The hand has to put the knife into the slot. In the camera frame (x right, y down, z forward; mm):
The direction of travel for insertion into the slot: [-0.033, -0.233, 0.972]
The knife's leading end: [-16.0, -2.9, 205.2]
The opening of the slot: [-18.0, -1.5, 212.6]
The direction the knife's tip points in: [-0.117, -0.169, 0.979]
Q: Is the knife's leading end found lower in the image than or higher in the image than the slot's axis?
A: Higher
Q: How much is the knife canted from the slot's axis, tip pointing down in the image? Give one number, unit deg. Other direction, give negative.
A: 4
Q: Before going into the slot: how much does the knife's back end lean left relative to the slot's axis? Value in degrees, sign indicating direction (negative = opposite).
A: -5
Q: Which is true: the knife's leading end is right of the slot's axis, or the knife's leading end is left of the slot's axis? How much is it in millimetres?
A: 1.7 mm right
